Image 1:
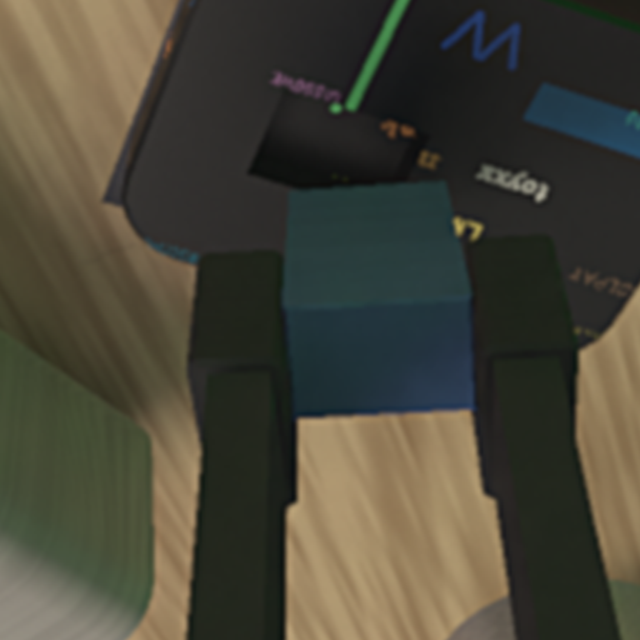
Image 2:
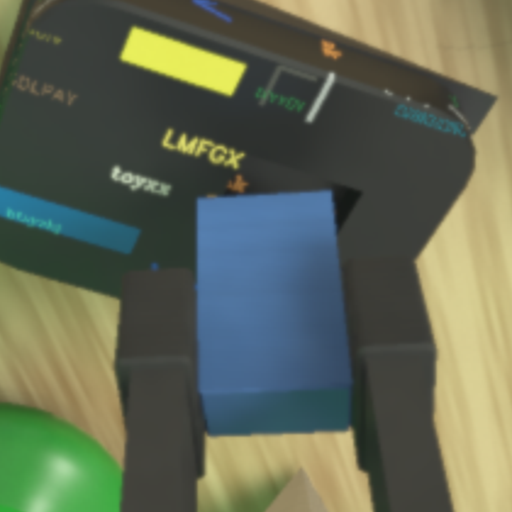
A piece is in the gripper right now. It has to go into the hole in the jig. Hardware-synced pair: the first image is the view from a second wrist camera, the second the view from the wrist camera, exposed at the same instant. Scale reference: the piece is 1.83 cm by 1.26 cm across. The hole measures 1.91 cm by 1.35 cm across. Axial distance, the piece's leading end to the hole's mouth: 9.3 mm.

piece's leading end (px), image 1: (370, 234)
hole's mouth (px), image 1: (337, 155)
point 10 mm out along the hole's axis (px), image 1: (340, 204)
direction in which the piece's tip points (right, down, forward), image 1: [0.05, -0.30, 0.95]
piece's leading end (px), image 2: (265, 220)
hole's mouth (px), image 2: (286, 205)
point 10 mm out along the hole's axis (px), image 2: (289, 250)
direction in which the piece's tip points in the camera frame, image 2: [0.01, -0.75, 0.66]
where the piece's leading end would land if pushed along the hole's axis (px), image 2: (263, 179)
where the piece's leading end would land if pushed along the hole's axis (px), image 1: (366, 187)
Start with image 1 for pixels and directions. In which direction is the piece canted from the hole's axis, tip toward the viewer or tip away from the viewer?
away
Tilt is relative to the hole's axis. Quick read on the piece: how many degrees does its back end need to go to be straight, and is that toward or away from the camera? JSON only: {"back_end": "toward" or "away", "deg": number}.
{"back_end": "away", "deg": 14}
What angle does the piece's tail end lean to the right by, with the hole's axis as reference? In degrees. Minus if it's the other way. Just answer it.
0
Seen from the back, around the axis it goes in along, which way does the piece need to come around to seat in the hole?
Clockwise
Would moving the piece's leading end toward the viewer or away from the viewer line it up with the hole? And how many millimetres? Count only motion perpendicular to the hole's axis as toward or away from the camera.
toward, 5.3 mm
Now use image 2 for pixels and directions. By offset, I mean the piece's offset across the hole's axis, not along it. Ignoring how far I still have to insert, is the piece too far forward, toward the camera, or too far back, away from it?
It's too far forward.
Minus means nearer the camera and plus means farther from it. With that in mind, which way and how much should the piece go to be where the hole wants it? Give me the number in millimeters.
+5.3 mm
